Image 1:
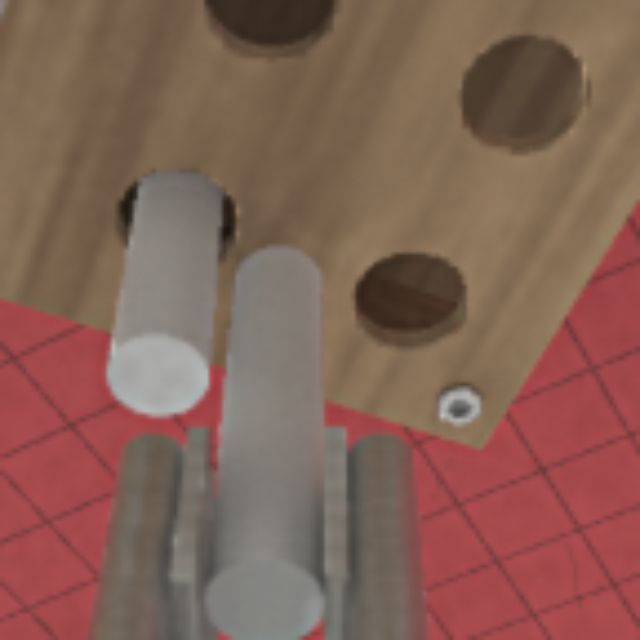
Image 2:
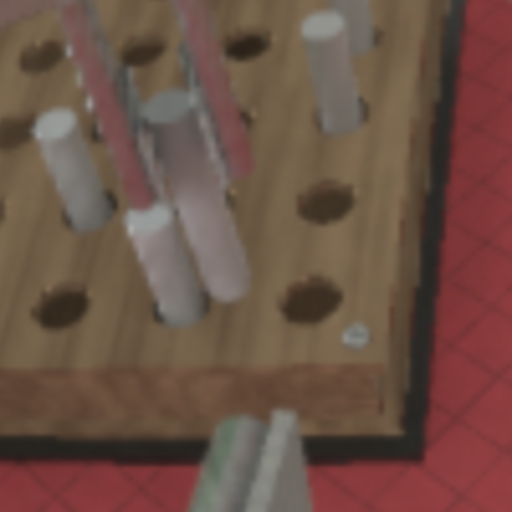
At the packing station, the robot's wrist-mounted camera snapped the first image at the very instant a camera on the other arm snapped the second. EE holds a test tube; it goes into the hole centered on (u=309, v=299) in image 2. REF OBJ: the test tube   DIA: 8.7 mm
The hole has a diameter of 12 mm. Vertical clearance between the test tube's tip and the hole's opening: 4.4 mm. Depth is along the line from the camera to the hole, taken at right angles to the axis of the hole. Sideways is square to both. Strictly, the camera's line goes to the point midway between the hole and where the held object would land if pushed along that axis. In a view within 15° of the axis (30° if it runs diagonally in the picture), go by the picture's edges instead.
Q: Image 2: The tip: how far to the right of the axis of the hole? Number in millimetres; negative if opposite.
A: -14
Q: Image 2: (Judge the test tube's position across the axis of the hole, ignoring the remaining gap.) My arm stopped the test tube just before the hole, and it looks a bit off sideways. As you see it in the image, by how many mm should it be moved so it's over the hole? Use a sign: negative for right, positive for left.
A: -14 mm
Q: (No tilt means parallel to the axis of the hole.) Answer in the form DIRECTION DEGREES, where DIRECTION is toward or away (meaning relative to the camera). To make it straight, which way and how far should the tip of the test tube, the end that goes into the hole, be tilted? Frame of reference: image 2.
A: away 2
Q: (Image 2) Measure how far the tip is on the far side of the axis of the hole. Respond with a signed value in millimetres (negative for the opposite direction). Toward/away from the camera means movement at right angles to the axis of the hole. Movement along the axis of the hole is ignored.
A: +6
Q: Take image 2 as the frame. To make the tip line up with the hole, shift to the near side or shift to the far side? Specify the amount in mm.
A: near side, 6 mm
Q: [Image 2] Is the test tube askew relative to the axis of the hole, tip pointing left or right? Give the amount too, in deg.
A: right, 1°
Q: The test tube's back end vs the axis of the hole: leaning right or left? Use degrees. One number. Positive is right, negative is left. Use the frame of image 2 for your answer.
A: -1
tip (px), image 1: (279, 280)
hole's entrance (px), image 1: (410, 302)
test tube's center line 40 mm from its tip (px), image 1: (266, 558)
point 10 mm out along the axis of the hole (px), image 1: (417, 361)
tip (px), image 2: (230, 285)
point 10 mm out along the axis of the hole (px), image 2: (299, 265)
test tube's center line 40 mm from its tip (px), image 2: (174, 127)
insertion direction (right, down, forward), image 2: [0.02, 0.63, 0.77]
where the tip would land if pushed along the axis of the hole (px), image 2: (235, 300)
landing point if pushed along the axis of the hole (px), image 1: (279, 255)
